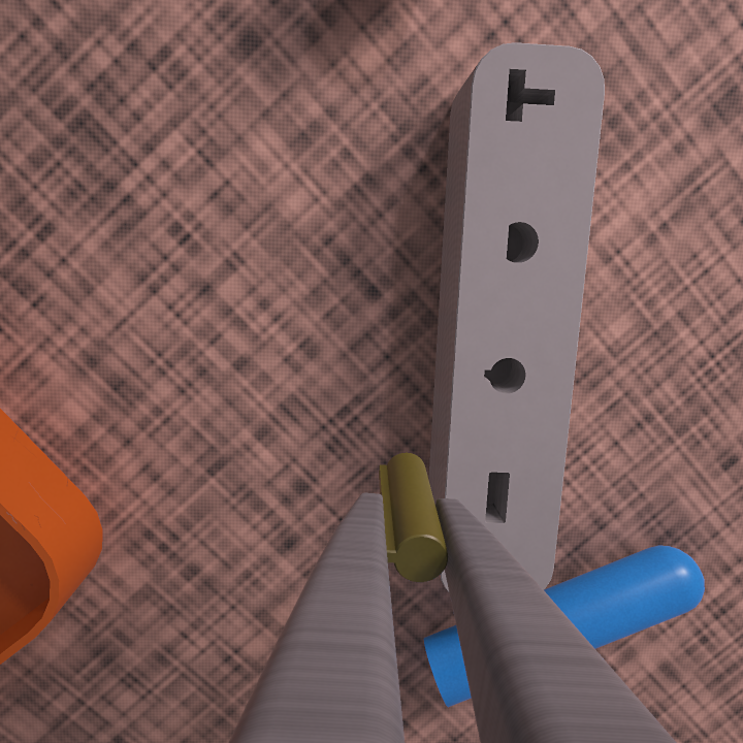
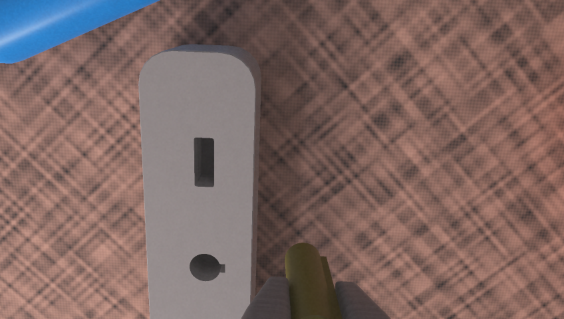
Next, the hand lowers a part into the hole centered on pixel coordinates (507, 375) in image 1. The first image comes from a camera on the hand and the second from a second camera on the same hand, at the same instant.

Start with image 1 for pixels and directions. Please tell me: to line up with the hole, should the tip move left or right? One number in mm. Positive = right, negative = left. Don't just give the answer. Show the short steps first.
Tip at (405, 470), hole at (507, 375)
Gap along the axis ≈ 24.7 mm
Pushed straight in, it lands at (395, 437)
Its miss has a component of 110.5 px left
Scale that way ≈ 3.51 px/mm
Offset = 110.5 / 3.51 = 31.5 mm
=> +31.5

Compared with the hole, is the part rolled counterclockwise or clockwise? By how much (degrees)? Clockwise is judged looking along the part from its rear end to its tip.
Clockwise, 3°

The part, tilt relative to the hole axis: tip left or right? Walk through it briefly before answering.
Tip at (405, 470)
30 mm back along its center line: (418, 542)
If it were straight, that would be at (424, 534)
The difference has a component of 5.8 px left
At about 5.39 px/mm, that's 5.8 / 5.39 = 1.1 mm
Its rear end leans asin(1.1 / 30) = 2° that way, so its tip points right
=> Right

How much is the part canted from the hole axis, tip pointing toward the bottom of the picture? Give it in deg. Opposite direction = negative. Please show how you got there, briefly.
Tip at (405, 470)
30 mm back along its center line: (418, 542)
If it were straight, that would be at (424, 534)
The difference has a component of 8.4 px toward the bottom of the picture
At about 5.0 px/mm, that's 8.4 / 5.0 = 1.7 mm
Its rear end leans asin(1.7 / 30) = 3° that way, so its tip points toward the top of the picture
=> -3

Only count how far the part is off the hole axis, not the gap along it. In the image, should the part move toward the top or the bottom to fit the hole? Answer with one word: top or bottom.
top

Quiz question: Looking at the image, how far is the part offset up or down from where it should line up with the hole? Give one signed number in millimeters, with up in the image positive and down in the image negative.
-17.3 mm
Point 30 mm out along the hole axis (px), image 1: (547, 404)
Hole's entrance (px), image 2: (204, 267)
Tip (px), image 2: (302, 258)
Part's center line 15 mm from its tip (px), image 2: (306, 286)
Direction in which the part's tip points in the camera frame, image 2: [-0.02, -0.24, 0.97]
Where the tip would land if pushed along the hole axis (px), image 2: (300, 220)

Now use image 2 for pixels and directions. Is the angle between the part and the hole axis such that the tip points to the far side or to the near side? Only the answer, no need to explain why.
Far side
